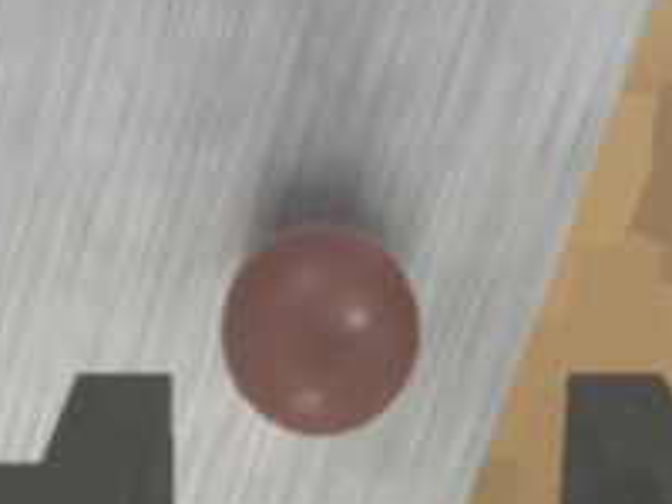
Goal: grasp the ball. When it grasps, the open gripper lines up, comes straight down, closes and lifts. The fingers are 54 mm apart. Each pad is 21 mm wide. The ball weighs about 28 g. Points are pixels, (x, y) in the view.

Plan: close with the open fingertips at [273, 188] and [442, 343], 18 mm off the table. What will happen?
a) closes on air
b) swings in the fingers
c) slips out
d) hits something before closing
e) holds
e
